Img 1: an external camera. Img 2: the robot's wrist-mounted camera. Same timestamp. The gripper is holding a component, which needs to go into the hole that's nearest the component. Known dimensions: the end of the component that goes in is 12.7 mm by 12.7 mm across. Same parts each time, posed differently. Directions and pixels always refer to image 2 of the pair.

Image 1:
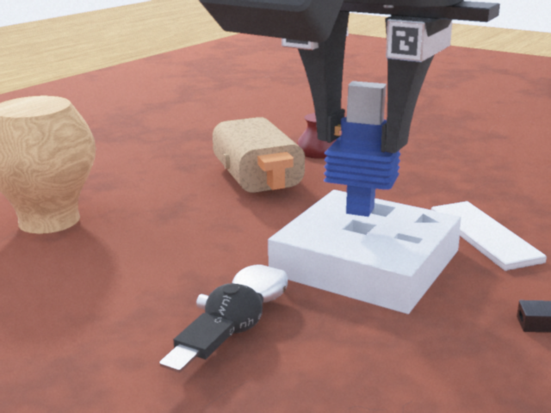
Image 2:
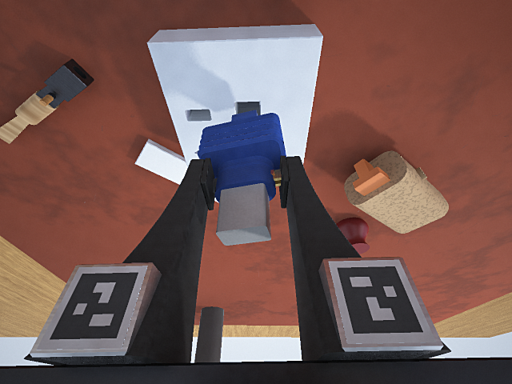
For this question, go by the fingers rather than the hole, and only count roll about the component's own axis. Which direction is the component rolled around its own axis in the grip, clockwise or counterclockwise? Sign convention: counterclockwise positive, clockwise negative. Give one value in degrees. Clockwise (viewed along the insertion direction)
12
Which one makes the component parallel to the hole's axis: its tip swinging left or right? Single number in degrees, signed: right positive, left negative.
0
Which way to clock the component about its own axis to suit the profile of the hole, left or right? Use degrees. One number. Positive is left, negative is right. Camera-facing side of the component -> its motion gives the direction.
-12
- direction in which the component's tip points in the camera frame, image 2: [-0.01, -0.76, 0.65]
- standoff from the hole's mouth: 9.3 mm

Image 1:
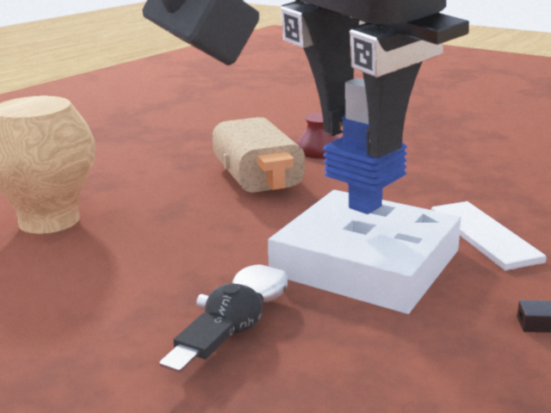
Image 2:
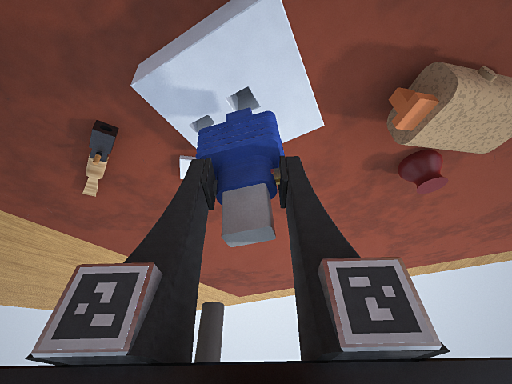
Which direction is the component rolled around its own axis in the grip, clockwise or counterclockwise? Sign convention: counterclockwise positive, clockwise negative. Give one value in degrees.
13
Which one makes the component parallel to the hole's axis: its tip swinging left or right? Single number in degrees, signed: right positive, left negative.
0
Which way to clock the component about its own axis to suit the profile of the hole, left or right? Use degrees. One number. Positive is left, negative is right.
13
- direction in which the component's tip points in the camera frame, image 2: [-0.07, -0.78, 0.62]
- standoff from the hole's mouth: 11.2 mm

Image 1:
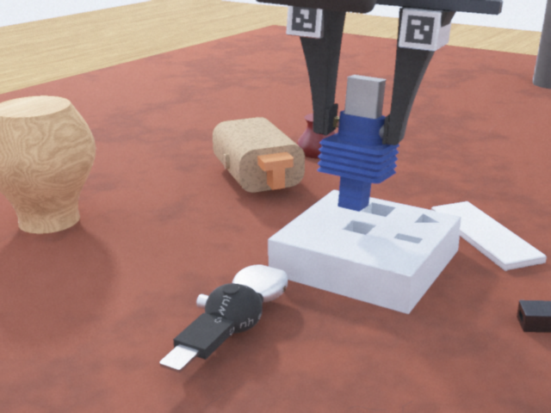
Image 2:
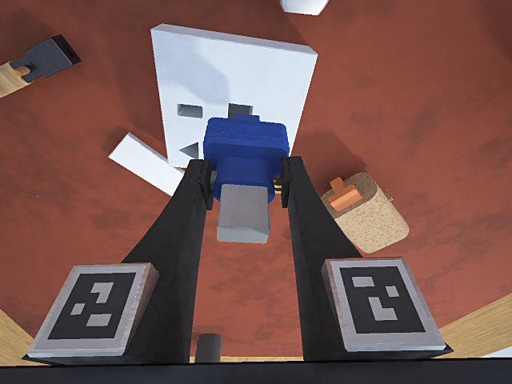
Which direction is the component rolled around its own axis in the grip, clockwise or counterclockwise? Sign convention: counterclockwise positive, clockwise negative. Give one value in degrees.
-8
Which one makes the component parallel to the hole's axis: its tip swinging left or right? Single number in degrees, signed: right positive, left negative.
-2
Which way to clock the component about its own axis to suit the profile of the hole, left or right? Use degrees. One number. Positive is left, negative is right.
-2
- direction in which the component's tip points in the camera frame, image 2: [-0.01, -0.74, 0.67]
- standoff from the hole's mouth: 11.7 mm

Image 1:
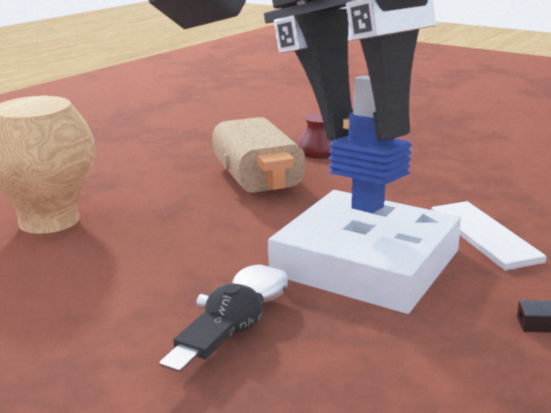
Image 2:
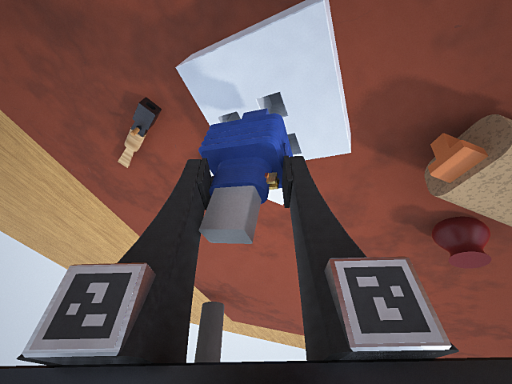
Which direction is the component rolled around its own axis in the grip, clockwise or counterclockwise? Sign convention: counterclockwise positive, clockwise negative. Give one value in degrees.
17
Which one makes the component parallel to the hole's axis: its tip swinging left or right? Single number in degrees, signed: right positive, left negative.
5
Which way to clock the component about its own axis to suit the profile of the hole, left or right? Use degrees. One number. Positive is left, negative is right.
6
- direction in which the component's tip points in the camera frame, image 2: [0.18, -0.78, 0.60]
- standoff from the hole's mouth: 12.1 mm

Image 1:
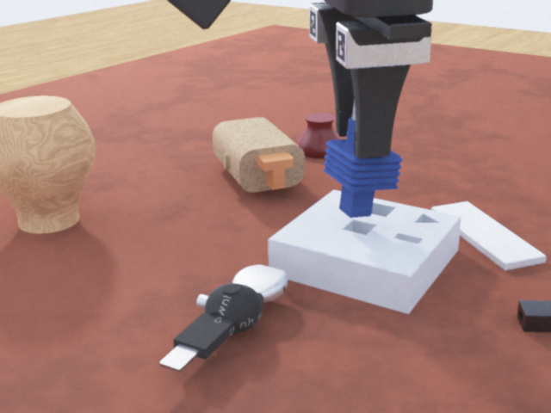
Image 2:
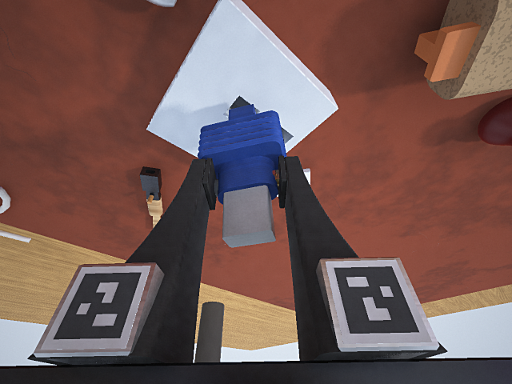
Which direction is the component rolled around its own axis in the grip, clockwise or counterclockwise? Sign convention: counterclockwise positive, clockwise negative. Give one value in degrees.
12
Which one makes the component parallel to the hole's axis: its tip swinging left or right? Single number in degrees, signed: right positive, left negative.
2
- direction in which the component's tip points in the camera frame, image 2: [-0.06, -0.82, 0.57]
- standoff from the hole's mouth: 7.7 mm
